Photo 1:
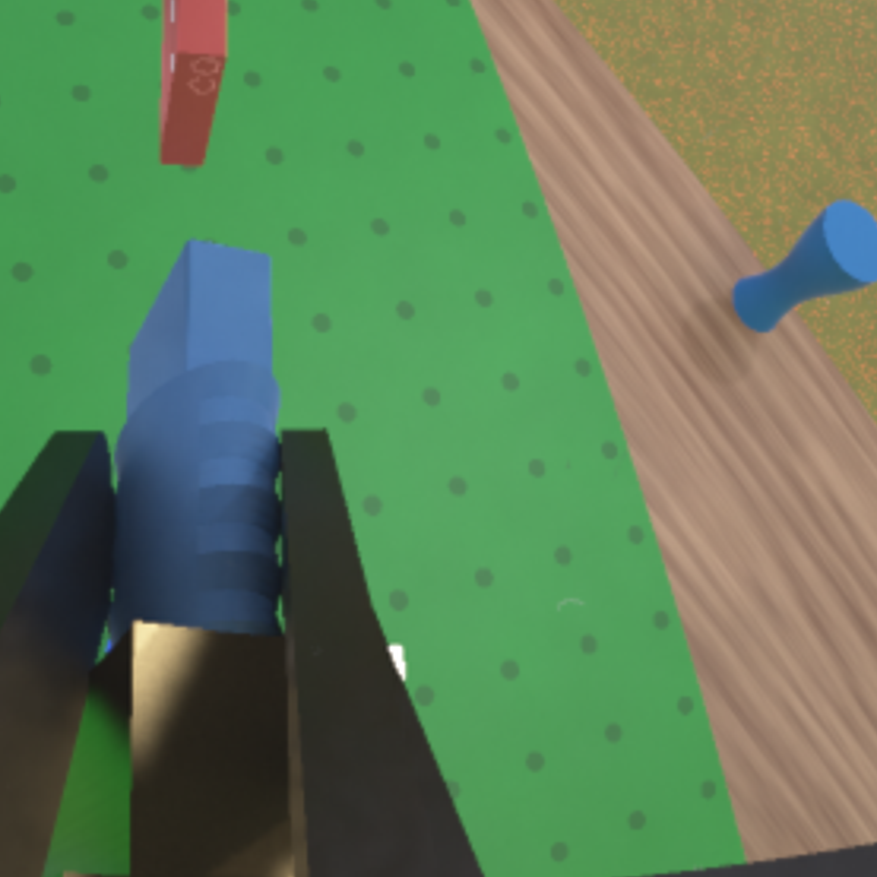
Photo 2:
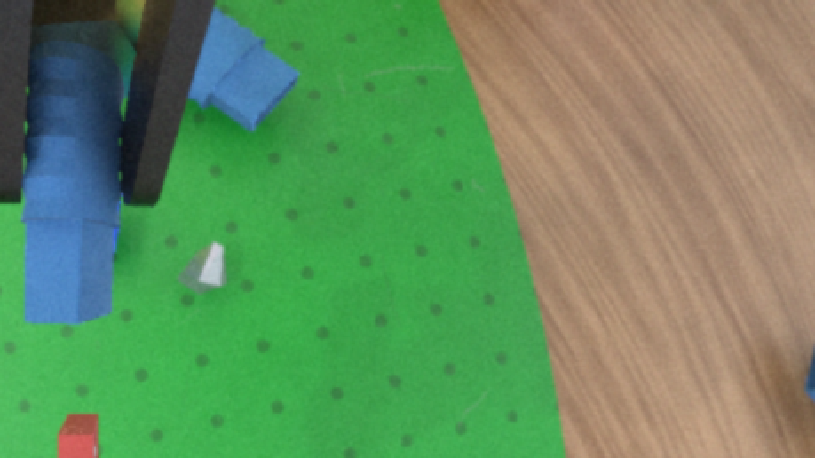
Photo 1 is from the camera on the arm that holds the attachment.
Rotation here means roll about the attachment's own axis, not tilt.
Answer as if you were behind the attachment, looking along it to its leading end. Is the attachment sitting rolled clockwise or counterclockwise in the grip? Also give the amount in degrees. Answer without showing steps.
21 deg clockwise
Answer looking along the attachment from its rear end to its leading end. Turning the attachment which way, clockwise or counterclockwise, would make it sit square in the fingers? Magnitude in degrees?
21 deg counterclockwise
